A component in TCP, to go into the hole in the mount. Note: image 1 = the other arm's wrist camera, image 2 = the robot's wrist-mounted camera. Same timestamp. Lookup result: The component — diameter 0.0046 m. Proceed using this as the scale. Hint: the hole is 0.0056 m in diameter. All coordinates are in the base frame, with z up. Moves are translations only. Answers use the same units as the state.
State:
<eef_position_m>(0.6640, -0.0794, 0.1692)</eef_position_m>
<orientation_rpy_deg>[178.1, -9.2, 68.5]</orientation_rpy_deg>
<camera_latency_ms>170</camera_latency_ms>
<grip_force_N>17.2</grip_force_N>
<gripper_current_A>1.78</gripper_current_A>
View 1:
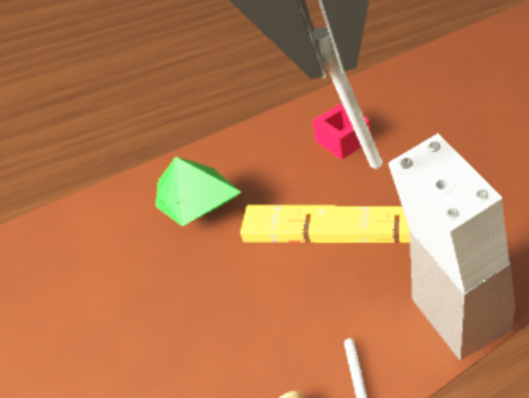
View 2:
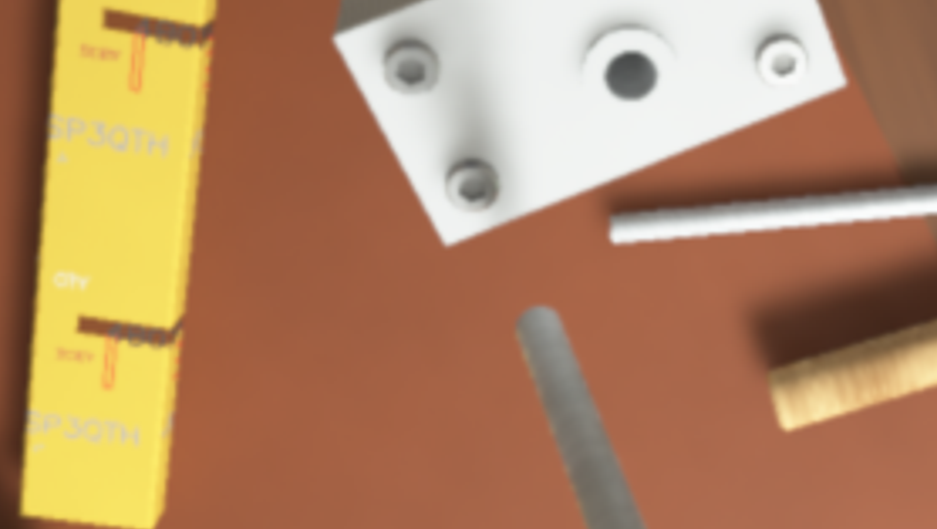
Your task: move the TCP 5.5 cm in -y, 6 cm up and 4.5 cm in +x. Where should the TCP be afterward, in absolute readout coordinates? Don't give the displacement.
(0.7090, -0.1344, 0.2292)
